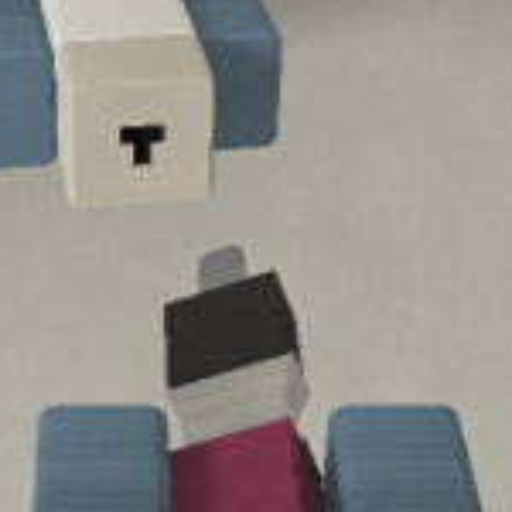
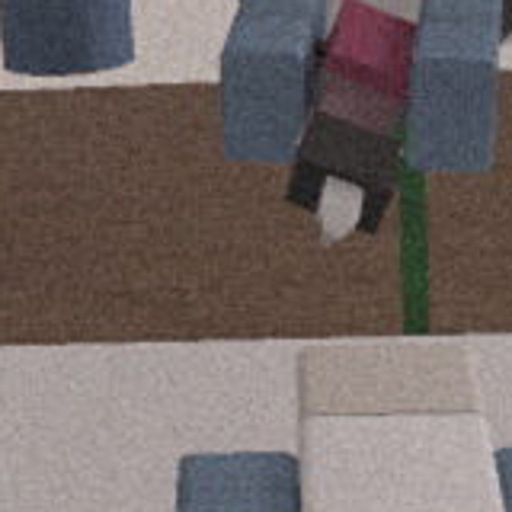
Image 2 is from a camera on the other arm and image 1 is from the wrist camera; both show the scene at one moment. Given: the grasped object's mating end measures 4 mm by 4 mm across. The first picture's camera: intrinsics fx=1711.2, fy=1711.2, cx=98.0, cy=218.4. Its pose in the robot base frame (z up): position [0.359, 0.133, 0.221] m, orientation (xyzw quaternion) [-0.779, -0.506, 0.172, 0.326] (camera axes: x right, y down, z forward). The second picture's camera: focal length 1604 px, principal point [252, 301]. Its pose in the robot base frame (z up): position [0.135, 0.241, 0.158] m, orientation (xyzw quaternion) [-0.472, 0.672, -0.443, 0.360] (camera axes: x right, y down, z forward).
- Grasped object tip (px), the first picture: [224, 254]
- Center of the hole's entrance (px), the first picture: [142, 145]
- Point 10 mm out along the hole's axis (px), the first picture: [159, 198]
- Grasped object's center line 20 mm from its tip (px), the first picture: [237, 399]
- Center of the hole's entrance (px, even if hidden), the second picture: [382, 411]
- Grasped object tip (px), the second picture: [329, 241]
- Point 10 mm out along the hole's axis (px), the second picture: [374, 343]
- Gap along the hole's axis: 23.7 mm
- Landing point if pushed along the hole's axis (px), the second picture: [341, 390]
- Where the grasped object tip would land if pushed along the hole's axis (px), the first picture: [177, 122]

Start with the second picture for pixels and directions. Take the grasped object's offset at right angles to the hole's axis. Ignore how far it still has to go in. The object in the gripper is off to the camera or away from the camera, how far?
To the camera, 2.7 mm.

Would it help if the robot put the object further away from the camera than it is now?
Yes

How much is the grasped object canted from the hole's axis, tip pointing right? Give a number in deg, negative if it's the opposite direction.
-8

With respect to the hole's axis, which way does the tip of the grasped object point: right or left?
Left

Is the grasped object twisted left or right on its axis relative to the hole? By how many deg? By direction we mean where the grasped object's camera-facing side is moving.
21° right

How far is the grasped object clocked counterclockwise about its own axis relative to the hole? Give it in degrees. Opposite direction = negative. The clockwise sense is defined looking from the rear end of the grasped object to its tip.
+21
